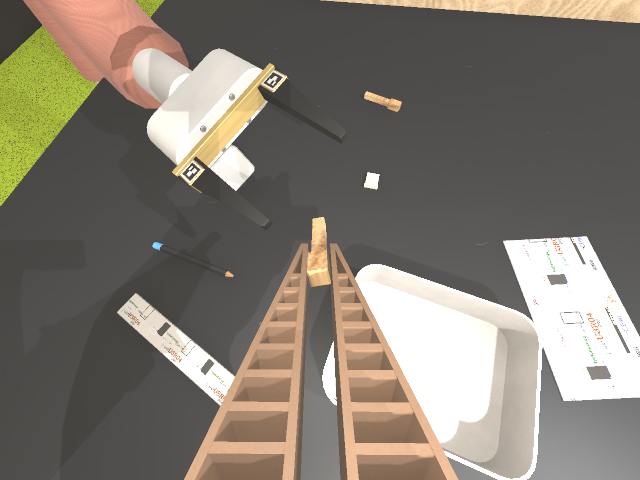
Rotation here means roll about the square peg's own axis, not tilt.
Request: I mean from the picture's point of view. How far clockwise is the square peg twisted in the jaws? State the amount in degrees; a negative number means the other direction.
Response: -11
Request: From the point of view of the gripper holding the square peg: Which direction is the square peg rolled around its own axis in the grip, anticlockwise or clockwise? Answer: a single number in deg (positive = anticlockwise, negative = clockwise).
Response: 11
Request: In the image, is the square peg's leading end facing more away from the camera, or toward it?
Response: away
